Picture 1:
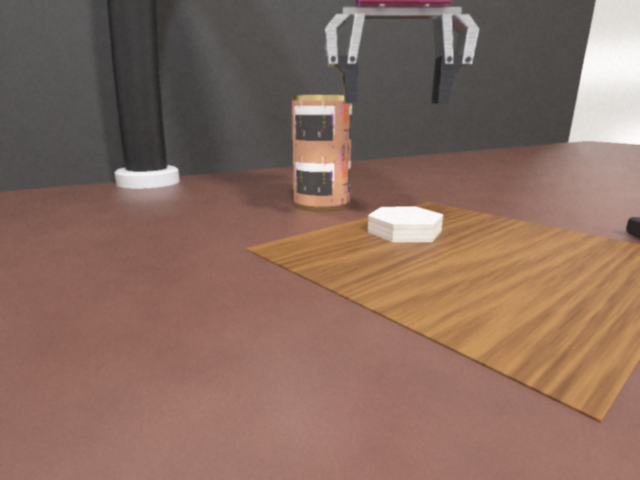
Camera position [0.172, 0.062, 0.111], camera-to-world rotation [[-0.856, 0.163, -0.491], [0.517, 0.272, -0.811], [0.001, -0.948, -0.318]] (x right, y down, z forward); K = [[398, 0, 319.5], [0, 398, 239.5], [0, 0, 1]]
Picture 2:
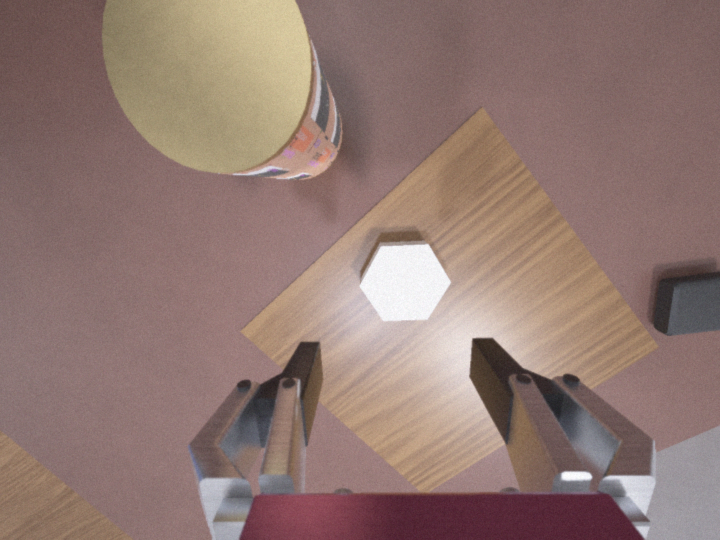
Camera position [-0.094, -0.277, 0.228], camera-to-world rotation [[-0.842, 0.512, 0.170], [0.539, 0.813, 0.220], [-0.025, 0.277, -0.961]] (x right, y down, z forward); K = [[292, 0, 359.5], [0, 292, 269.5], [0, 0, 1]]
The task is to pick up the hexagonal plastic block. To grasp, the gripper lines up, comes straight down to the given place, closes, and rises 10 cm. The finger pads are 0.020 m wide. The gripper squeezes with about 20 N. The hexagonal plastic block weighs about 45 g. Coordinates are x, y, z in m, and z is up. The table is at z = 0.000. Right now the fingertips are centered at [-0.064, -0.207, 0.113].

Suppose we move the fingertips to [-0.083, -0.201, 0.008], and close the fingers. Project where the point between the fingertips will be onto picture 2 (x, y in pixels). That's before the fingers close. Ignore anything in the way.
[407, 277]

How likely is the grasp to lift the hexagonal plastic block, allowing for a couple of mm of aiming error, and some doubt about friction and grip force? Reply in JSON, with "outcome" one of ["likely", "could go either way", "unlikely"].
{"outcome": "unlikely"}

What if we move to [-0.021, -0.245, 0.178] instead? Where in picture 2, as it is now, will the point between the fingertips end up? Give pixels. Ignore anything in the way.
[171, 486]

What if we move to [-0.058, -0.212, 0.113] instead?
[376, 358]

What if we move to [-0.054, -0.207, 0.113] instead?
[376, 370]

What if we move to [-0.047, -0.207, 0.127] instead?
[361, 398]
